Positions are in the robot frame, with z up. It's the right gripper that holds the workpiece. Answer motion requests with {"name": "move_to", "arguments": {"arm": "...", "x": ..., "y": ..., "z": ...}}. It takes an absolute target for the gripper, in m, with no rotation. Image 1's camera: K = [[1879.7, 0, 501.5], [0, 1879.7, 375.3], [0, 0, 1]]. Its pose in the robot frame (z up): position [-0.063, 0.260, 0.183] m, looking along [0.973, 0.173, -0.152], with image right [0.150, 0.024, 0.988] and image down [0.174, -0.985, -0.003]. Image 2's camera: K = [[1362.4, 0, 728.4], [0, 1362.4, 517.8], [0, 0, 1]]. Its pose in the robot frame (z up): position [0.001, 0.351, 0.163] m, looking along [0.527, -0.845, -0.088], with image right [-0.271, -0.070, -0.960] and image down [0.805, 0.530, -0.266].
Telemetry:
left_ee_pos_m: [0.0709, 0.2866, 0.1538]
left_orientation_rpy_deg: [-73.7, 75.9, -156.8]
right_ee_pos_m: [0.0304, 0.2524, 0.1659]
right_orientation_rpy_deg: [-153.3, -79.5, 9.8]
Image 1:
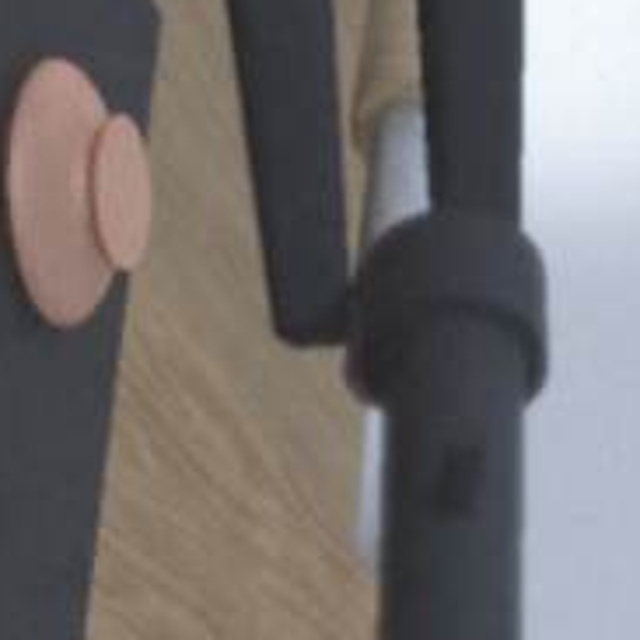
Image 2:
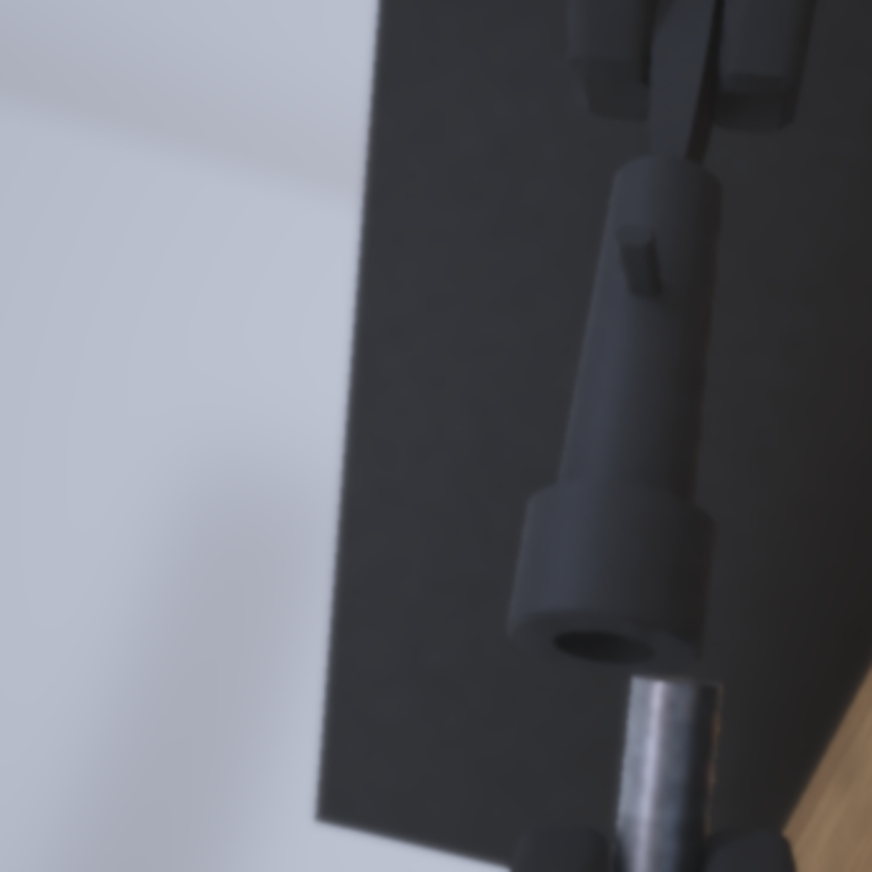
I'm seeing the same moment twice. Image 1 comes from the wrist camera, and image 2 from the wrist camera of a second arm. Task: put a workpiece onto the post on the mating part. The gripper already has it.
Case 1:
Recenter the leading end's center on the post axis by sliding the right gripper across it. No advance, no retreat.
{"name": "move_to", "arguments": {"arm": "right", "x": 0.0340, "y": 0.2459, "z": 0.1609}}
